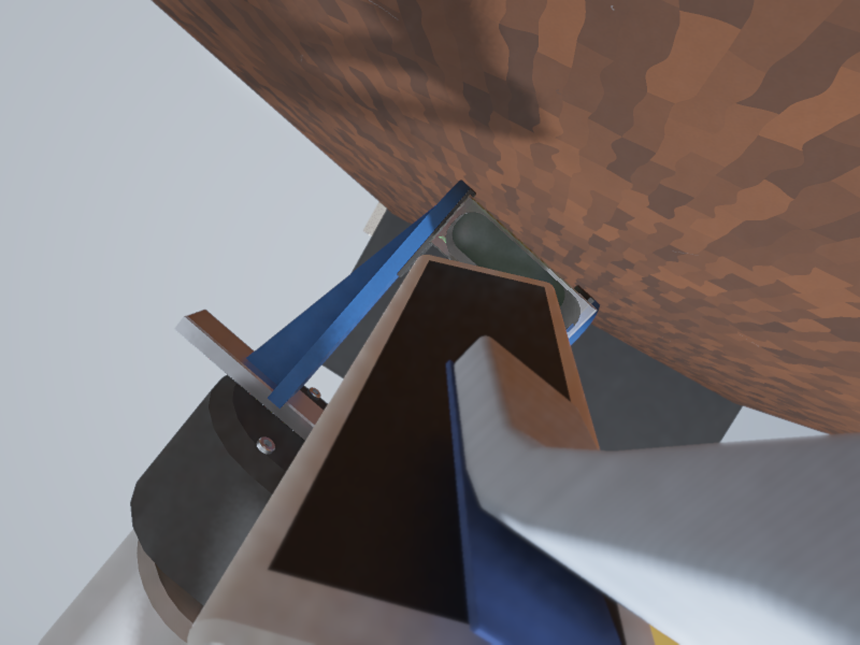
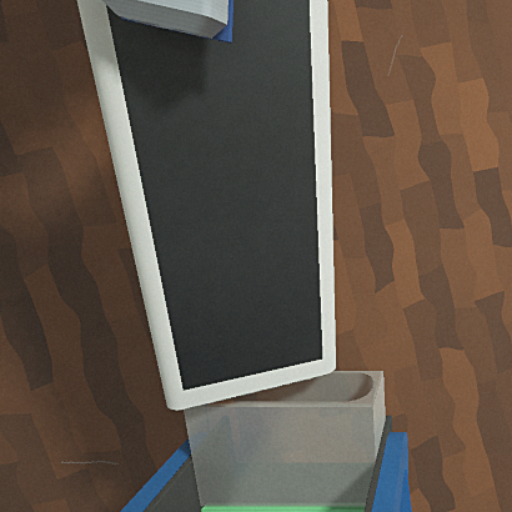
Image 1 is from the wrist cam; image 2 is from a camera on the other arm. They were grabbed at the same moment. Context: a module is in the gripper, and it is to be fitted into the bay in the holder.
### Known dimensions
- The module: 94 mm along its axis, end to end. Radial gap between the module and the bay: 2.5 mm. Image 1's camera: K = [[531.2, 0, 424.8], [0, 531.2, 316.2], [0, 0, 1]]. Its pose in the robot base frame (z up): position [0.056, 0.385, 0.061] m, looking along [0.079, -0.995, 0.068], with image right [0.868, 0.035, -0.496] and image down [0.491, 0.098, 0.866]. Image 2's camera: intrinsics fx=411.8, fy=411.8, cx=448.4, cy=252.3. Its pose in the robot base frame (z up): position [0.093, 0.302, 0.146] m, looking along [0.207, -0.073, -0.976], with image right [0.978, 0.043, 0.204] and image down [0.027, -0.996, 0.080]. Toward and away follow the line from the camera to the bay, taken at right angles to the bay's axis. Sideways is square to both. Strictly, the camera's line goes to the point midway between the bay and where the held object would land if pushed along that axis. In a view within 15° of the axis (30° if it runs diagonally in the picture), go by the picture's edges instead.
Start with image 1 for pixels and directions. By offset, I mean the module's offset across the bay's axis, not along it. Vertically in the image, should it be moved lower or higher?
Higher
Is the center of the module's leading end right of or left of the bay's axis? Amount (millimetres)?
Left, 6.6 mm
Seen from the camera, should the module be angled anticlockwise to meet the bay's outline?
No
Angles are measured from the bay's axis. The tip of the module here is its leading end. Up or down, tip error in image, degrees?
Up 9°
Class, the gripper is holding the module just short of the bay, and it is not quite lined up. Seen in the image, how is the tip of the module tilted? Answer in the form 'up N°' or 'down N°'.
up 9°
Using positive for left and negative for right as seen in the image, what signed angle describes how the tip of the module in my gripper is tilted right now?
-2°
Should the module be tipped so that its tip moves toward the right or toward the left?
Its tip should move toward the left.
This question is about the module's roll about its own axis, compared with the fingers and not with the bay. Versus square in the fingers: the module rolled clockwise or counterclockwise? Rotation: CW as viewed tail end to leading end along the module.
Counterclockwise
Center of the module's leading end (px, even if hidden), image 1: (483, 281)
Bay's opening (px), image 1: (512, 275)
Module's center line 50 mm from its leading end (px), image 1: (470, 387)
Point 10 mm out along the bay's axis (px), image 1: (515, 281)
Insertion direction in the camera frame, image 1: [0.11, -0.20, 0.97]
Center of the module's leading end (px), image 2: (258, 383)
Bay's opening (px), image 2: (290, 386)
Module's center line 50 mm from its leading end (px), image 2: (230, 136)
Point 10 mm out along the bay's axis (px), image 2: (286, 344)
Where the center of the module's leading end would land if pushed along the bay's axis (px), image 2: (260, 399)
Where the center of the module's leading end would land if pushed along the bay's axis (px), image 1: (483, 278)
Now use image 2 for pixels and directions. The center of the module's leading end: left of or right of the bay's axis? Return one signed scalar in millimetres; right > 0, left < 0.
-6.1
